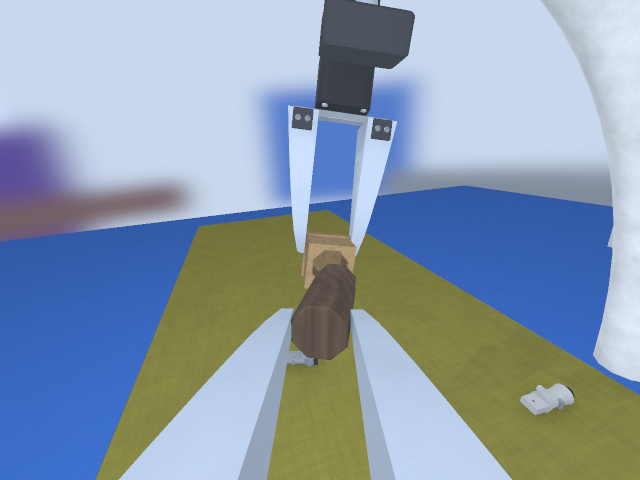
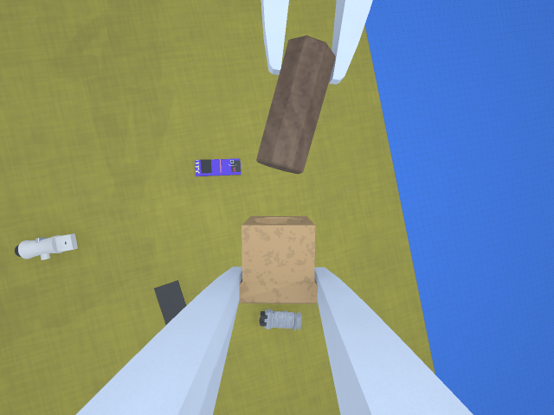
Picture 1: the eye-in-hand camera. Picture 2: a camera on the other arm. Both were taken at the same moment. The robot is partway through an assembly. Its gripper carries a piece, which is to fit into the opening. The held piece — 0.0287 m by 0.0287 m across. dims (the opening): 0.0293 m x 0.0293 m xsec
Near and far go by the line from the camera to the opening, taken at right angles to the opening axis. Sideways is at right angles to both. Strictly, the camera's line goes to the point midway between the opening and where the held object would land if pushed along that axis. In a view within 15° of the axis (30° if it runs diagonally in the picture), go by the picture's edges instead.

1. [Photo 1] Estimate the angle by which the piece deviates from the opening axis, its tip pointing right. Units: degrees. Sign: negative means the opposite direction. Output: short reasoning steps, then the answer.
Tip at x=336, y=282
50 mm back along its center line: x=325, y=314
If it were straight, that would be at x=349, y=316
The difference has a component of 21.9 px left
At about 1.79 px/mm, that's 21.9 / 1.79 = 12.2 mm
Its back end leans asin(12.2 / 50) = 14° that way, so its tip points right
Final answer: 14
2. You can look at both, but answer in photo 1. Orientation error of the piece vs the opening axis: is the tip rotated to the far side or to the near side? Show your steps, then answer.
Tip at x=336, y=282
50 mm back along its center line: x=325, y=314
If it were straight, that would be at x=349, y=316
The difference has a component of 8.8 px to the near side
At about 1.61 px/mm, that's 8.8 / 1.61 = 5.5 mm
Its back end leans asin(5.5 / 50) = 6° that way, so its tip points to the far side
Final answer: far side
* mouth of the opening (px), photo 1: x=330, y=268
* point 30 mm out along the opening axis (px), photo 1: x=335, y=281
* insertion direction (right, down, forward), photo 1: [-0.09, -0.23, 0.97]
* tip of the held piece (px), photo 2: x=278, y=167
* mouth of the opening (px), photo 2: x=278, y=220
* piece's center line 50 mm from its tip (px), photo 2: x=301, y=86
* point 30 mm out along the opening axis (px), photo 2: x=278, y=171
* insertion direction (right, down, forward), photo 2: [0.00, 1.00, 0.09]
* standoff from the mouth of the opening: 32.4 mm
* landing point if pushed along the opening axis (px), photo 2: x=278, y=220
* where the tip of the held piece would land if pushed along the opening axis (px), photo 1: x=330, y=268
